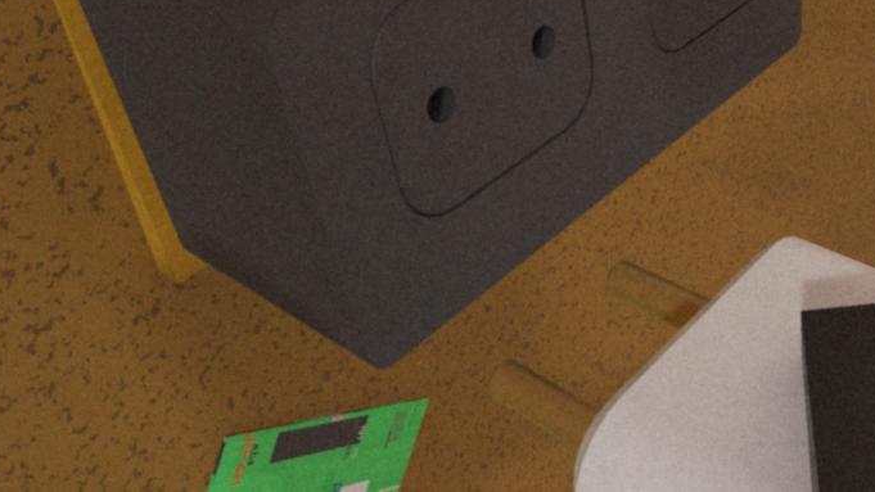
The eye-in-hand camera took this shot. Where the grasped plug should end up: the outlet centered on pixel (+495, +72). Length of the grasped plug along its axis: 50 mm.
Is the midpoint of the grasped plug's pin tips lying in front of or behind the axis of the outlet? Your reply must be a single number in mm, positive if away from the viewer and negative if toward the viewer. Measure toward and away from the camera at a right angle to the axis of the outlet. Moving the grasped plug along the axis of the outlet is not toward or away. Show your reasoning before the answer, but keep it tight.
Tip at [561, 323], outlet at [495, 72]
Gap along the axis ≈ 27.2 mm
Pushed straight in, it lands at [399, 244]
Its miss has a component of 25.0 px toward the viewer
Scale that way ≈ 5.49 px/mm
Offset = 25.0 / 5.49 = 4.6 mm
=> -4.6
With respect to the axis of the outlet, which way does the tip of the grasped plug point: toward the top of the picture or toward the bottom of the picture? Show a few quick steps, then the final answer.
Tip at [561, 323]
20 mm back along its center line: [716, 407]
If it were straight, that would be at [715, 399]
The difference has a component of 7.7 px toward the bottom of the picture
At about 10.44 px/mm, that's 7.7 / 10.44 = 0.7 mm
Its back end leans asin(0.7 / 20) = 2° that way, so its tip points toward the top of the picture
=> up
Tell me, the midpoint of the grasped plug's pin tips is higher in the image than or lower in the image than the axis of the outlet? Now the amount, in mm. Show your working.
Tip at [561, 323], outlet at [495, 72]
Gap along the axis ≈ 27.2 mm
Pushed straight in, it lands at [399, 244]
Its miss has a component of 195.0 px toward the bottom of the picture
Scale that way ≈ 7.86 px/mm
Offset = 195.0 / 7.86 = 24.8 mm
=> lower, 24.8 mm
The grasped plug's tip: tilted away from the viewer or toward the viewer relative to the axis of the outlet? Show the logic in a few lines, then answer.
Tip at [561, 323]
20 mm back along its center line: [716, 407]
If it were straight, that would be at [715, 399]
The difference has a component of 4.0 px away from the viewer
At about 4.66 px/mm, that's 4.0 / 4.66 = 0.9 mm
Its back end leans asin(0.9 / 20) = 3° that way, so its tip points toward the viewer
=> toward
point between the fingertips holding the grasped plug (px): [849, 437]
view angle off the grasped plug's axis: 58°
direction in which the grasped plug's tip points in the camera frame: [-0.75, -0.30, 0.59]
